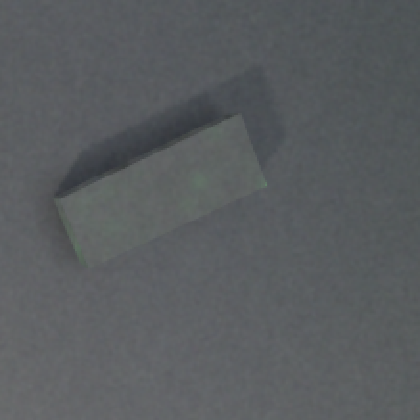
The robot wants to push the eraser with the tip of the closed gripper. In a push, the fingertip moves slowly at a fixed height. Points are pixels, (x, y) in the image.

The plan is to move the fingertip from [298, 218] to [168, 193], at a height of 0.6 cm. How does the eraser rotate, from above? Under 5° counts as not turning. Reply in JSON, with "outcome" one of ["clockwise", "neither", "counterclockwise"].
{"outcome": "counterclockwise"}
